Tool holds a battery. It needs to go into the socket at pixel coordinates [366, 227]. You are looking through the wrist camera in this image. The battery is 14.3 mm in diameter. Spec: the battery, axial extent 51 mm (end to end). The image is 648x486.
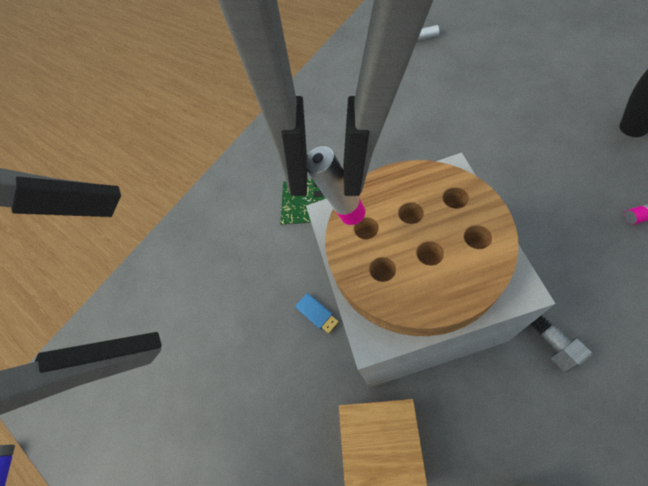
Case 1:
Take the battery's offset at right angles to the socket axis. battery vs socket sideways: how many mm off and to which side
6.2 mm, left
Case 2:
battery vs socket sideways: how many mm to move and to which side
6.2 mm, right
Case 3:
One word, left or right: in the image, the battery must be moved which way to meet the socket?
right
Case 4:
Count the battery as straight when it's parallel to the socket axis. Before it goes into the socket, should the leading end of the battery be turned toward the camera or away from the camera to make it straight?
away
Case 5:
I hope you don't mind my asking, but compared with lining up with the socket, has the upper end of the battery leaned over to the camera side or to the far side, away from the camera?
Far side
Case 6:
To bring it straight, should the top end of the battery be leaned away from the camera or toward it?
Lean it 2 degrees toward the camera.
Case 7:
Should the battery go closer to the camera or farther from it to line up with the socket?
Farther
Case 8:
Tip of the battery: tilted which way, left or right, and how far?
12° to the right
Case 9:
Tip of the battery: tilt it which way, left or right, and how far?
12° to the left
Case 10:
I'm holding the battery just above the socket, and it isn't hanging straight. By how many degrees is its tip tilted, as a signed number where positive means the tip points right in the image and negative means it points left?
12°
